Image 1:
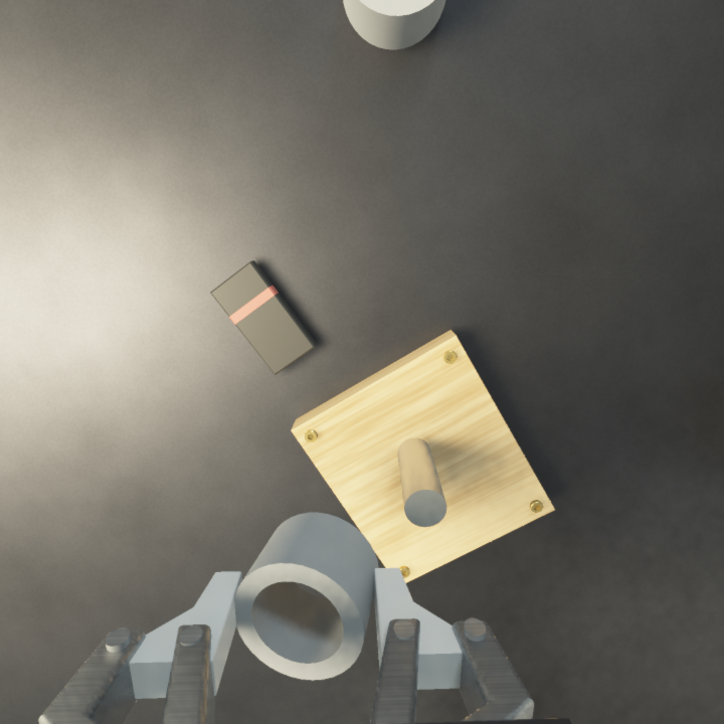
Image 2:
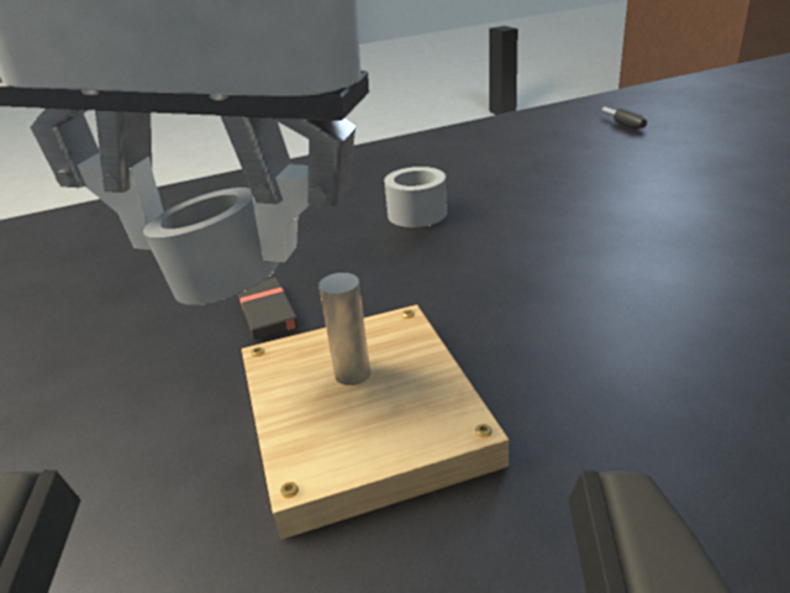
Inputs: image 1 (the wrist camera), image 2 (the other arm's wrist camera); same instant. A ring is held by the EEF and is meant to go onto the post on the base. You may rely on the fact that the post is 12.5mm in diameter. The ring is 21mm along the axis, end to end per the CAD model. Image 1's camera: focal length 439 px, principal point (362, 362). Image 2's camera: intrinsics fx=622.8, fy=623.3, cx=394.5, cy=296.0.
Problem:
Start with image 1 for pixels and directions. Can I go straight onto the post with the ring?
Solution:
No. Swing the ring's rear end 10 degrees right, pivoting on its leading end. Move the ring 30 mm right and 12 mm towards the camera. Then push it straight on.

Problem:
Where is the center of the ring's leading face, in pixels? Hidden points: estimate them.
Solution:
(322, 563)

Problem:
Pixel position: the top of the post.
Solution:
(425, 508)

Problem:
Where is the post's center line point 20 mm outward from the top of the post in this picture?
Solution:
(435, 554)

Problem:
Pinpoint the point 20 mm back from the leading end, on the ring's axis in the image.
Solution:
(298, 618)

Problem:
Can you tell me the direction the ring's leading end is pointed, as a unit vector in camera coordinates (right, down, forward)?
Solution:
[0.20, -0.23, 0.95]

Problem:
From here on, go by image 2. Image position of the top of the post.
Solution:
(338, 282)

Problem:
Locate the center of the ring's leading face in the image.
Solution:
(228, 276)

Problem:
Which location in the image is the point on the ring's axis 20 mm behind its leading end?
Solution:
(201, 215)

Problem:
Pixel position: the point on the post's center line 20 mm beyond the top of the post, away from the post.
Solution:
(329, 224)

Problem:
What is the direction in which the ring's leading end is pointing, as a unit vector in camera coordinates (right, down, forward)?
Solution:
[0.25, 0.85, 0.46]

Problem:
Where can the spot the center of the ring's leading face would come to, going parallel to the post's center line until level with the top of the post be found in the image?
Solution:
(234, 299)

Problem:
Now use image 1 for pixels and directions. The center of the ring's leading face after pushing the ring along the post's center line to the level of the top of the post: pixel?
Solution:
(325, 544)

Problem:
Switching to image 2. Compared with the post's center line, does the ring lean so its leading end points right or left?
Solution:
Right

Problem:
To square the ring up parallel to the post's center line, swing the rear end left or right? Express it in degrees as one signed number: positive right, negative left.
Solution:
9
